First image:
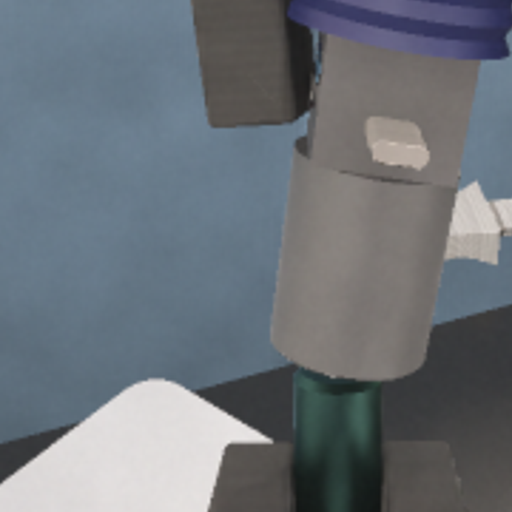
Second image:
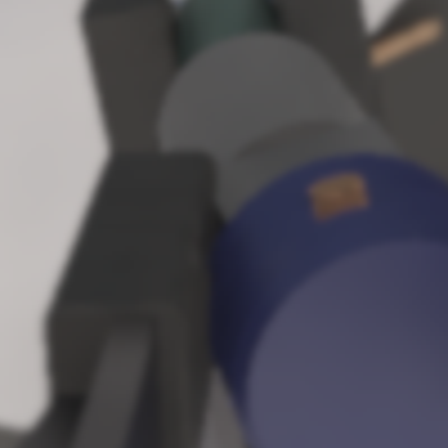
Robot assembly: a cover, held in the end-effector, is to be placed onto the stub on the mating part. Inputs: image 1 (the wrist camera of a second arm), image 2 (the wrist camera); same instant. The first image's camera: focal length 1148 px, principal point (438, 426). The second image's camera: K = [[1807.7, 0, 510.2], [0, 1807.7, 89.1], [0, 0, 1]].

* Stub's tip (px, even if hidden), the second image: (237, 95)
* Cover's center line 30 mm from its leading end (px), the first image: (387, 98)
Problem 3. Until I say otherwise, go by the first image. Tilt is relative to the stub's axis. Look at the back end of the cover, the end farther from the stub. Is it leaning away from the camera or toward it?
Toward it
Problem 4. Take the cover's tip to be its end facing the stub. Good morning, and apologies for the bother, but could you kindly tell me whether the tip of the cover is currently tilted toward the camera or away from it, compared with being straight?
Away
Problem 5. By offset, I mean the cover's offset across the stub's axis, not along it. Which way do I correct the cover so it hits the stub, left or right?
left
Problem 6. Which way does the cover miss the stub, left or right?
right
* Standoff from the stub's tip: 3.7 mm
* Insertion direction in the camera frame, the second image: [-0.18, -0.33, 0.93]
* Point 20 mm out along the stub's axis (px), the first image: (337, 210)
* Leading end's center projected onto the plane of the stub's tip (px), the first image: (347, 375)
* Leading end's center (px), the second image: (253, 121)
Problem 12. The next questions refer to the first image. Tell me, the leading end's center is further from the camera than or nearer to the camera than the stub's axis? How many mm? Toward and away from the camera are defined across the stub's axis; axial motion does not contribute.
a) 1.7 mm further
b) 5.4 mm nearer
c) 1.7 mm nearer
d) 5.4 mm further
c
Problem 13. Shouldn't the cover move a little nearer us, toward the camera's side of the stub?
No
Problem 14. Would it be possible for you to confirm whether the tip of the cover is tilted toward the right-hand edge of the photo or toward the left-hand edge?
It is tilted toward the left-hand edge.
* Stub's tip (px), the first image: (338, 370)
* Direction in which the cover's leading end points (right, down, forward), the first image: [-0.18, 0.87, 0.45]
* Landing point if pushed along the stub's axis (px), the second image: (251, 108)
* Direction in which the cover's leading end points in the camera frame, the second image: [-0.33, -0.36, 0.87]
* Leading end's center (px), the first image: (347, 346)
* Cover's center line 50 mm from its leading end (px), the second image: (389, 365)
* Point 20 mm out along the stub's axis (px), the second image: (246, 167)
